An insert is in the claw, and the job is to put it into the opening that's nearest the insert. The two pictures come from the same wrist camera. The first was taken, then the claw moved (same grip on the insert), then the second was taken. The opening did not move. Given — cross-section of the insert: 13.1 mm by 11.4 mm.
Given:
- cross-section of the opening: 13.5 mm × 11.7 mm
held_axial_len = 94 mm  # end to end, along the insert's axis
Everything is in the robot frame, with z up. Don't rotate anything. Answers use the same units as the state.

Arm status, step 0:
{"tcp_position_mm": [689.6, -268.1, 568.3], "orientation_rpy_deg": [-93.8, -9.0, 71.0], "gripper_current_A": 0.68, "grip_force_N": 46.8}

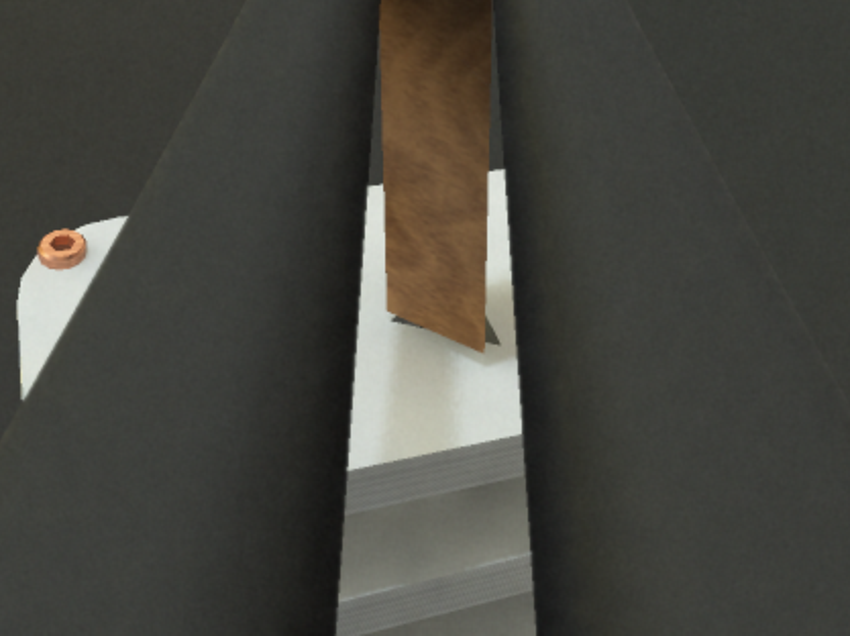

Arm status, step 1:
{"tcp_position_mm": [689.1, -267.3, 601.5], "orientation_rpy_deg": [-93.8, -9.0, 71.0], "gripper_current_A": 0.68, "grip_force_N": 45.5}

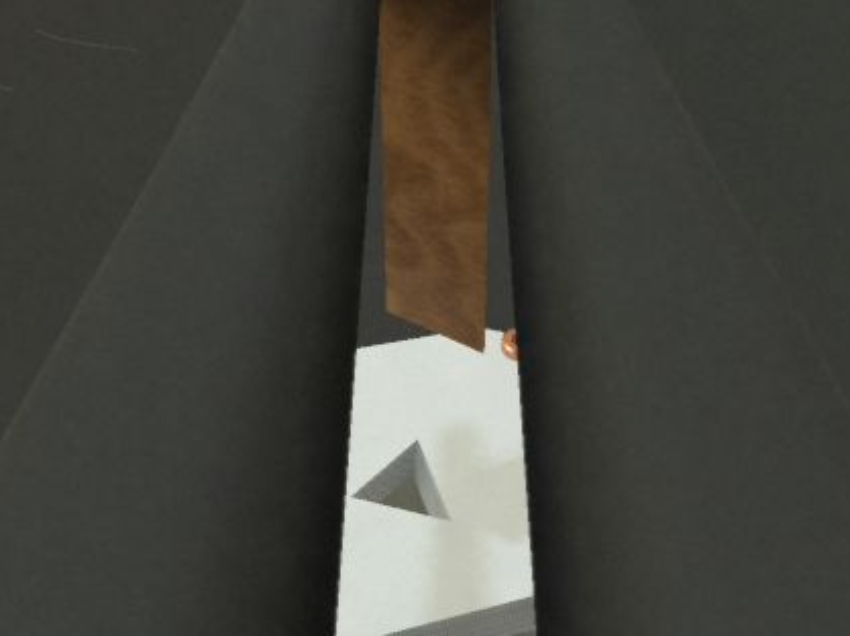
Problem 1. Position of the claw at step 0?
[689.6, -268.1, 568.3]
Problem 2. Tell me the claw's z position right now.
601.5 mm
